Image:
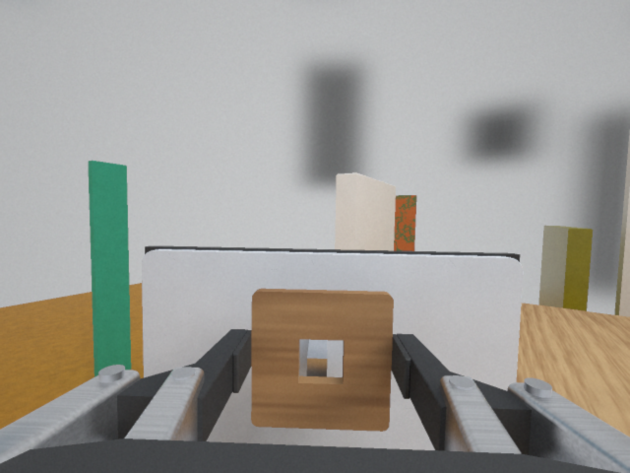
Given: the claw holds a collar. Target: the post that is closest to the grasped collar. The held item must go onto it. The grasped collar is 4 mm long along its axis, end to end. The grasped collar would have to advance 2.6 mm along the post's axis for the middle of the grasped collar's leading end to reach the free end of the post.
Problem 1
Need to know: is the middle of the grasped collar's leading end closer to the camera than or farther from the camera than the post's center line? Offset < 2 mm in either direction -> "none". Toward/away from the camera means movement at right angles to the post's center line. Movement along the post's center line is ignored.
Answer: closer

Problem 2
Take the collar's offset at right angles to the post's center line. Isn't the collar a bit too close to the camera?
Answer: Yes

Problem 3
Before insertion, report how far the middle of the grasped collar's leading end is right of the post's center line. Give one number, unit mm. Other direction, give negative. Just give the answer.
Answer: 1.2

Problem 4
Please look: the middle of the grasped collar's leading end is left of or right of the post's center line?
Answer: right
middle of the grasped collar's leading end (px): (321, 355)
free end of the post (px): (316, 368)
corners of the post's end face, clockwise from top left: (307, 358), (327, 358), (326, 378), (306, 377)
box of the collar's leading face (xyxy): [254, 287, 390, 422]
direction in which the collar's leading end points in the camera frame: [0.03, -0.06, 1.00]
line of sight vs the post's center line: 27°
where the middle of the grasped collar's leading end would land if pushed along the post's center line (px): (321, 352)
